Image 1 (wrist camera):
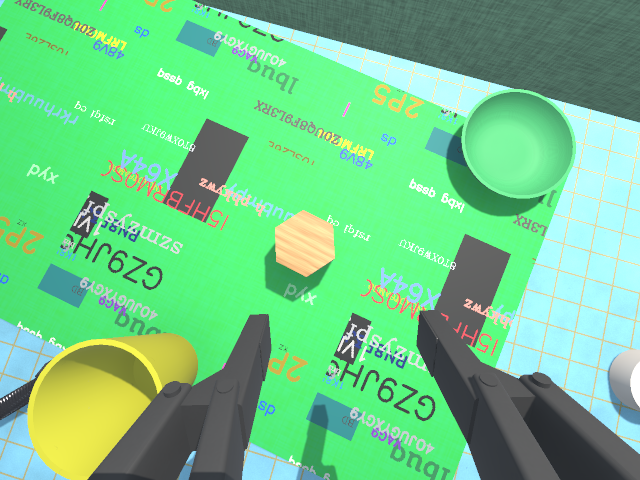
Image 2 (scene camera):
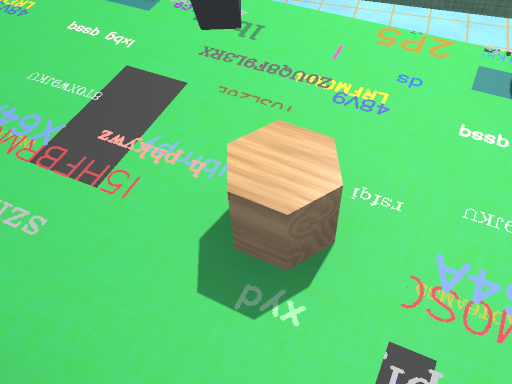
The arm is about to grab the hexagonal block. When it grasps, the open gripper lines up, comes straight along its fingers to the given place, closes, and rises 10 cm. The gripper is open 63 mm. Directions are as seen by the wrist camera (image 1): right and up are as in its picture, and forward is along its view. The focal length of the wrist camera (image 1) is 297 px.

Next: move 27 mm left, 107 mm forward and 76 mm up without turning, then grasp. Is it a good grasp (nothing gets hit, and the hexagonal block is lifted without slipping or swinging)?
No

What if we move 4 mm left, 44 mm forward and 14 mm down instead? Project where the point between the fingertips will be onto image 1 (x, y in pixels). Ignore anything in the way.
(330, 331)
